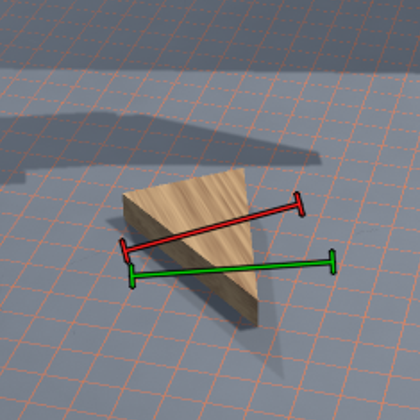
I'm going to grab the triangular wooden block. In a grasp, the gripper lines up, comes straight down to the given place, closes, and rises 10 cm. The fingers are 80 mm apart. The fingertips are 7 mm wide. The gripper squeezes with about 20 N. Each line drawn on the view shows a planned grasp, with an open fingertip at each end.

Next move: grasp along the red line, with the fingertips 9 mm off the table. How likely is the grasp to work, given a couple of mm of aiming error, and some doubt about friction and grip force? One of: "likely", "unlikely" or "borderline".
likely
